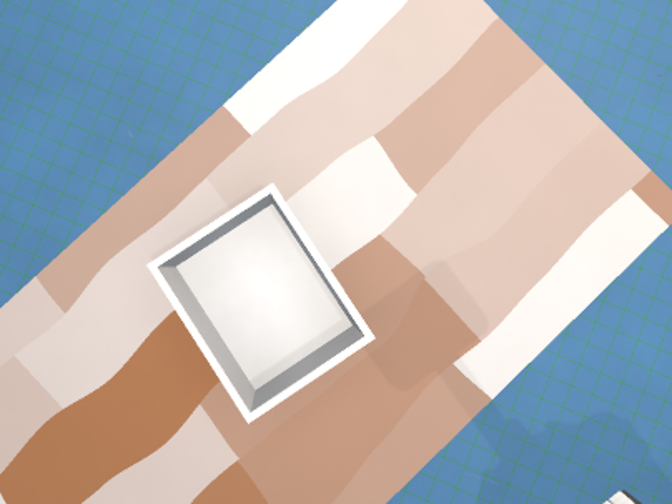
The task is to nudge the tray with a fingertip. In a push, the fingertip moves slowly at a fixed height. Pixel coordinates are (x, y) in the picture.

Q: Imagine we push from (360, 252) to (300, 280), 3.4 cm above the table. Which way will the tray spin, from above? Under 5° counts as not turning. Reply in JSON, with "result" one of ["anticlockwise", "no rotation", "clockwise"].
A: {"result": "no rotation"}
